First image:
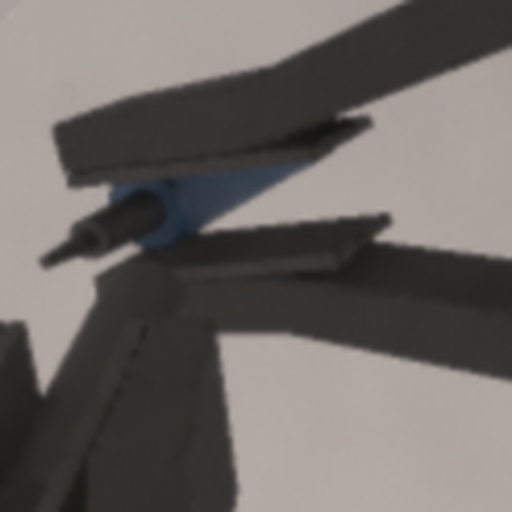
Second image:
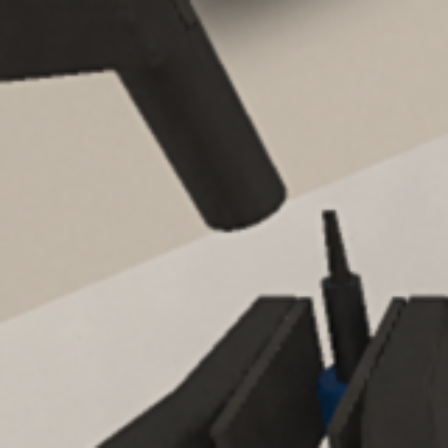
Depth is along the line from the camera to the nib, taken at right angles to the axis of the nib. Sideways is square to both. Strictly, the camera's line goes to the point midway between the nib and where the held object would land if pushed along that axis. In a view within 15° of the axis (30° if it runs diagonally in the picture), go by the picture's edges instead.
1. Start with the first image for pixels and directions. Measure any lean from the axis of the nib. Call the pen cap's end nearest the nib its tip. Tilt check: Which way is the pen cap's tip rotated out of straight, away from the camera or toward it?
The tip is rotated 9° away from the camera.

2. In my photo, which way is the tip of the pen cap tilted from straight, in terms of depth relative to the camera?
Away from the camera

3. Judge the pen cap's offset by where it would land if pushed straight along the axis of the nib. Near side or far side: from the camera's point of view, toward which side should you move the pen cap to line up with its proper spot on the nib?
Far side

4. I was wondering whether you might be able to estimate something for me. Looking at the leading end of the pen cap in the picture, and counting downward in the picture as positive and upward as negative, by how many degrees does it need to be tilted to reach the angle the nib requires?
+14°

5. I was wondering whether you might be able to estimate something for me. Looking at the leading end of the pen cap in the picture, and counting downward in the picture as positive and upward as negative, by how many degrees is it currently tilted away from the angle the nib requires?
-14°

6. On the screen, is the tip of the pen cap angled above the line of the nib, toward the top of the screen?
Yes

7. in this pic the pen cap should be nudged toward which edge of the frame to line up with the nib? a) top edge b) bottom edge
a

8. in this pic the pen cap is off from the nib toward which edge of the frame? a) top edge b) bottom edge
b

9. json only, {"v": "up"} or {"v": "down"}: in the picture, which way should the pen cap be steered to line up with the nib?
{"v": "up"}
